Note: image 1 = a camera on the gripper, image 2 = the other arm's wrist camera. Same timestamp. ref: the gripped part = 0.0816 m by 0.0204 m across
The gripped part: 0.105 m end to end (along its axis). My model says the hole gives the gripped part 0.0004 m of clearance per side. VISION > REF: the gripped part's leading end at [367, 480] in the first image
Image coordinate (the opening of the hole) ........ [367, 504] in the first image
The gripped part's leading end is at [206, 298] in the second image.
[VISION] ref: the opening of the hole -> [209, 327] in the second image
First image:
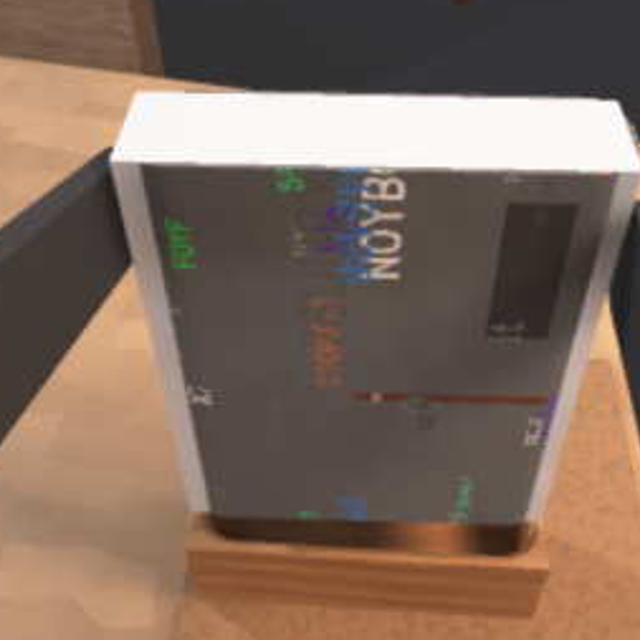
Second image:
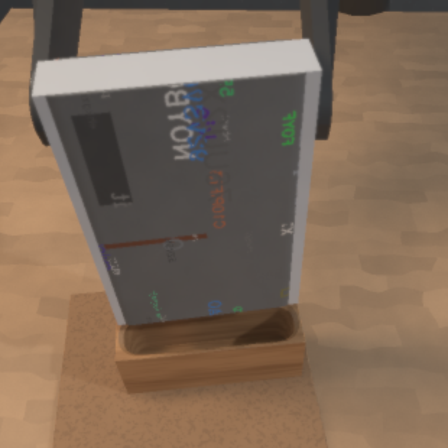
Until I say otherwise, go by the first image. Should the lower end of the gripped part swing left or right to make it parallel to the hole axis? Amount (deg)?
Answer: 0°
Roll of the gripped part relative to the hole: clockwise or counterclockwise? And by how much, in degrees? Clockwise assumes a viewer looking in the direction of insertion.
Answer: Counterclockwise, 2°
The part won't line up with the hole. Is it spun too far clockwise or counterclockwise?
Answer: It's spun 2° too far counterclockwise.
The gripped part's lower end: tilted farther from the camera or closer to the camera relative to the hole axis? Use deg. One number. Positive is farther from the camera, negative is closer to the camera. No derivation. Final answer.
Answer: -1
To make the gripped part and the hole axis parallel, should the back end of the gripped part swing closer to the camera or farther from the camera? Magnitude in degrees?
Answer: Closer, 1°
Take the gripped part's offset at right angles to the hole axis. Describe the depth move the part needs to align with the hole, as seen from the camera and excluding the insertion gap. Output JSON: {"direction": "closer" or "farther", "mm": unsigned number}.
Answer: {"direction": "farther", "mm": 3.1}
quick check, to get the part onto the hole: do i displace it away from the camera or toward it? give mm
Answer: away from the camera, 3.1 mm
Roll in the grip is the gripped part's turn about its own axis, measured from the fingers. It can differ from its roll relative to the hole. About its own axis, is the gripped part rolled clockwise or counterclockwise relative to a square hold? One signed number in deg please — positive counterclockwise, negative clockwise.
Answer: 7
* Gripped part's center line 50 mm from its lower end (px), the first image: [371, 347]
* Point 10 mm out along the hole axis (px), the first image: [368, 484]
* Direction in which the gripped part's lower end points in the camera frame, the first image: [0.00, 0.77, 0.64]
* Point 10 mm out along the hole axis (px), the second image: [207, 314]
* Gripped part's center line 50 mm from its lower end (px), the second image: [195, 213]
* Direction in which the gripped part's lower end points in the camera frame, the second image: [0.01, 0.56, 0.83]
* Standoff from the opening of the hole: 17.8 mm
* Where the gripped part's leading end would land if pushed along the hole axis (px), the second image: [209, 322]
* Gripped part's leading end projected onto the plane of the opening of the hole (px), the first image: [366, 516]
